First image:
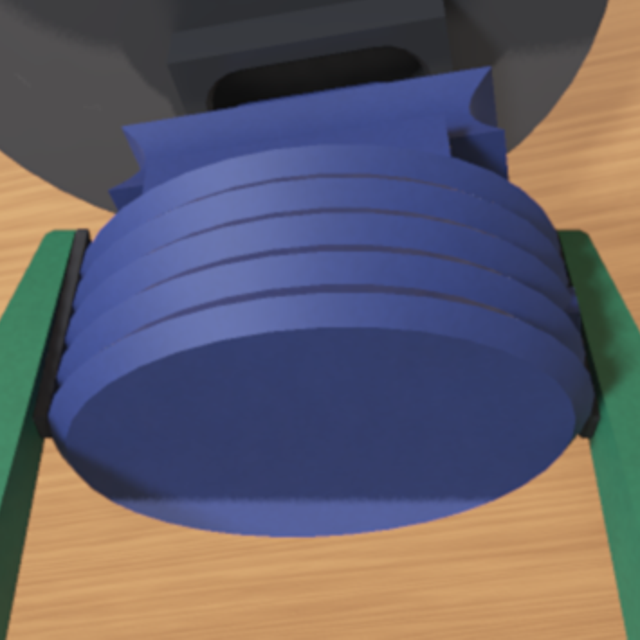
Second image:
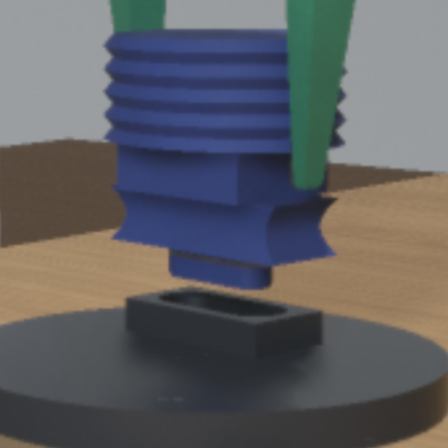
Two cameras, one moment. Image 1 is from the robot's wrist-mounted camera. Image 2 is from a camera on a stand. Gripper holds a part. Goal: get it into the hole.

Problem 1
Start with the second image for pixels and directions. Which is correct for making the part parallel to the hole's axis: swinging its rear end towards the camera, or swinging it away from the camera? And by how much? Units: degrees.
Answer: 0 deg
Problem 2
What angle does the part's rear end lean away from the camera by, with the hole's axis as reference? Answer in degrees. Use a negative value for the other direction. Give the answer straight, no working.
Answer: 0
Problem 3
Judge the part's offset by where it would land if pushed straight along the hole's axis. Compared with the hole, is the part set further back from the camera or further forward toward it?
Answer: Further forward
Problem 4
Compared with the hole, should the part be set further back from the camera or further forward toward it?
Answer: Further back
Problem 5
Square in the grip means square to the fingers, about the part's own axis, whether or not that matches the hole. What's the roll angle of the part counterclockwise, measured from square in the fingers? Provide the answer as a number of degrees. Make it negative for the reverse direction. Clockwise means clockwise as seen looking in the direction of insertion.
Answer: 12
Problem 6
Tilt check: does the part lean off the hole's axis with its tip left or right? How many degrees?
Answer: 0 deg
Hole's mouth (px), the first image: (318,97)
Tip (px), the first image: (316,116)
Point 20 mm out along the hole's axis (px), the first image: (318,192)
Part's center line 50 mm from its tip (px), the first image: (316,417)
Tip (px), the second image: (219,280)
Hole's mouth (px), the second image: (221,303)
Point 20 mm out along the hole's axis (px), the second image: (222,213)
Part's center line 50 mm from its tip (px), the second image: (222,50)
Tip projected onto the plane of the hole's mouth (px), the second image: (219,304)
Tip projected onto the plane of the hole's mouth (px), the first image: (316,93)
